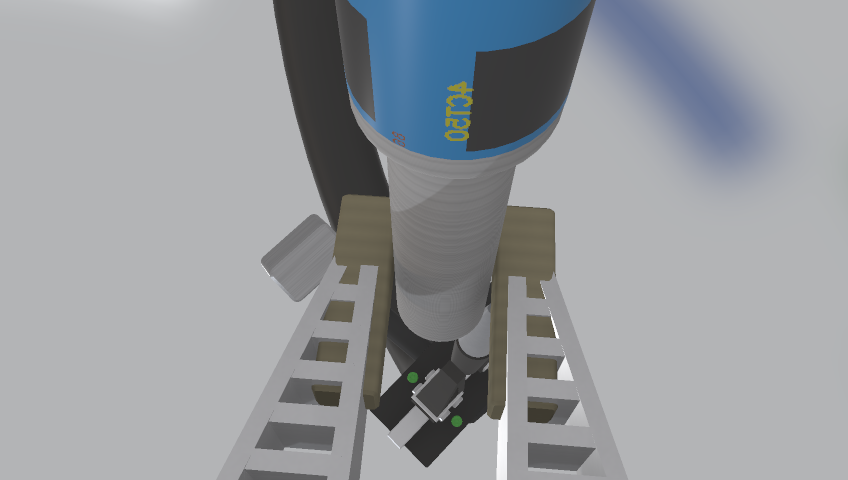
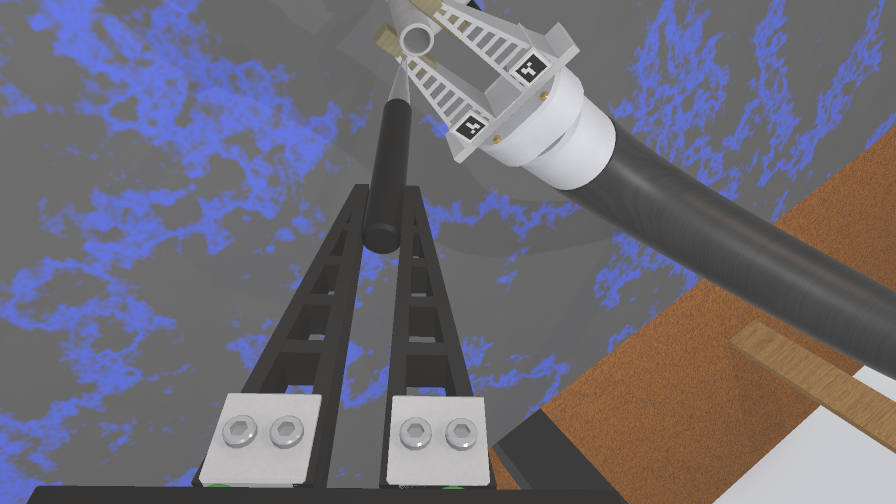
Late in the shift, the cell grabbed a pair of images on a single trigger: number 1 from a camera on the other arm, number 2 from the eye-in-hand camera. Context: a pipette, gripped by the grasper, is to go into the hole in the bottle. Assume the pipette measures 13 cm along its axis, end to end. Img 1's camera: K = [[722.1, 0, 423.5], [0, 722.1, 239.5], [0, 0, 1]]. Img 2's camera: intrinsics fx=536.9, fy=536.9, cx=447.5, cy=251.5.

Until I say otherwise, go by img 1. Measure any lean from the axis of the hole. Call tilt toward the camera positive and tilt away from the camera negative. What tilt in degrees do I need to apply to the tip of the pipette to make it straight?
-14°
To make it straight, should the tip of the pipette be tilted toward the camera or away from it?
The tip should be tilted 14° away from the camera.
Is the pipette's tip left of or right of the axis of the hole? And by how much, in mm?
right, 9 mm
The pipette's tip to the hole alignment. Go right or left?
left
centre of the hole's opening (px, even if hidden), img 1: (441,300)
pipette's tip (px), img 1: (493,308)
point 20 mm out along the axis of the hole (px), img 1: (438,338)
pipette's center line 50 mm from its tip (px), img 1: (478,336)
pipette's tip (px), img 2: (404,58)
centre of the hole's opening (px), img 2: (417,40)
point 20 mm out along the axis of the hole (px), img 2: (424,64)
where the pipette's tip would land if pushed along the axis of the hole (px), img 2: (404,56)
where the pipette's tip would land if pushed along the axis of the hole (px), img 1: (493,305)
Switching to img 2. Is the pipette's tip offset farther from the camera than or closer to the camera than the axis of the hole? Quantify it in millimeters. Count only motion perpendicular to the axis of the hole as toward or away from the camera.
farther, 5 mm
